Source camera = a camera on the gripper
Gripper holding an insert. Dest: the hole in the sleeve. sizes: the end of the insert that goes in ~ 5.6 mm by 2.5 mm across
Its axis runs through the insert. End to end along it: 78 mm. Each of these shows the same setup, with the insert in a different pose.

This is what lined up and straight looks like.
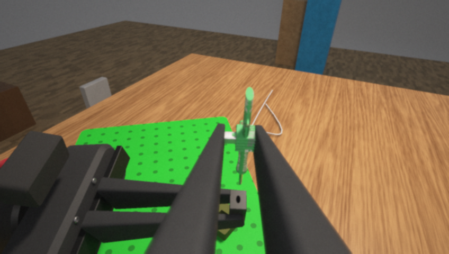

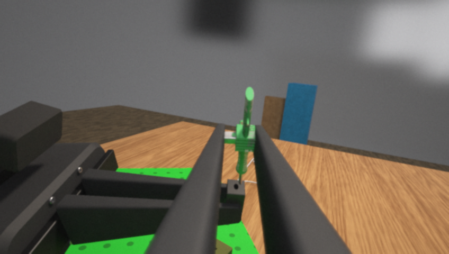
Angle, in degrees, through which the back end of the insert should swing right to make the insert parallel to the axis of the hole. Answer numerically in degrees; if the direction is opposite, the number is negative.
2
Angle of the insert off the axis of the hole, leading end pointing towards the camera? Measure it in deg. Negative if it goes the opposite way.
-21
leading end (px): [240, 181]
